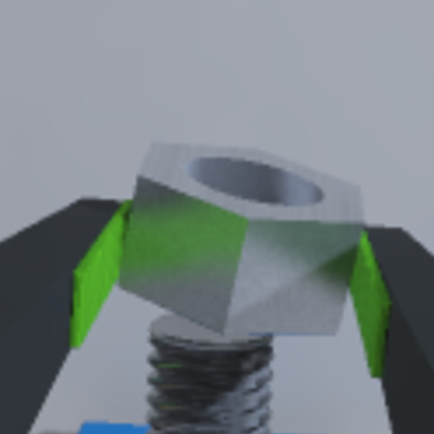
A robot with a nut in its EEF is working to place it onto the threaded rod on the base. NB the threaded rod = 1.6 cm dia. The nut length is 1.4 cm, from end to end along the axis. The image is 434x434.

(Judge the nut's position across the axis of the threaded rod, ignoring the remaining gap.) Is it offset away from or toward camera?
Toward

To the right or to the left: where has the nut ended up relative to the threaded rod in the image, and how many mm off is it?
To the right, 2.0 mm

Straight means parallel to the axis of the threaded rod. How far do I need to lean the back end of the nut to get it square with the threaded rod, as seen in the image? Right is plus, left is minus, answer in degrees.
-9°

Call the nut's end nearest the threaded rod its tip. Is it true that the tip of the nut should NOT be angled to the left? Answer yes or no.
yes

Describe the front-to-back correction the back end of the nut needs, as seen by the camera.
Leaning away from the camera

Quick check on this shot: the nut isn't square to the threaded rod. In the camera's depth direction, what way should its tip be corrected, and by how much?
Toward the camera, 7°
